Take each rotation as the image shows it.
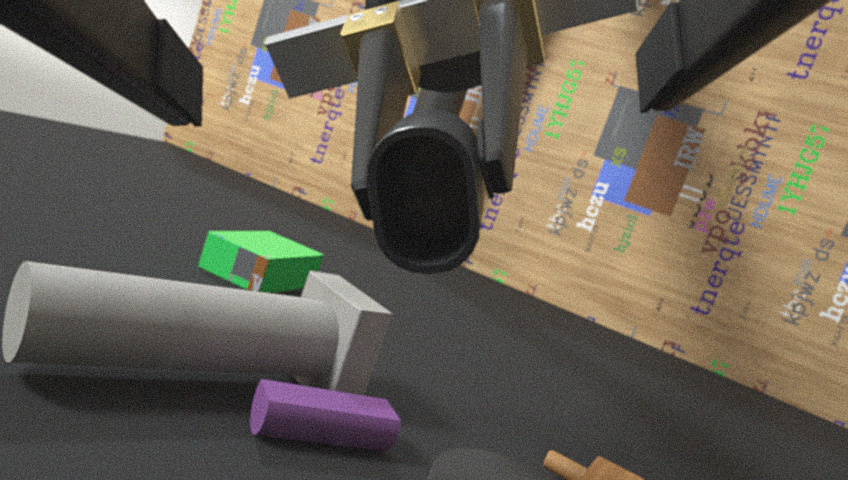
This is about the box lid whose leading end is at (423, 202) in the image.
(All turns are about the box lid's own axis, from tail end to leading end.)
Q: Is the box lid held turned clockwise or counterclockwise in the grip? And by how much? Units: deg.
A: clockwise, 8°
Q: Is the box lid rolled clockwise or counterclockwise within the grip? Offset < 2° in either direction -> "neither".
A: clockwise
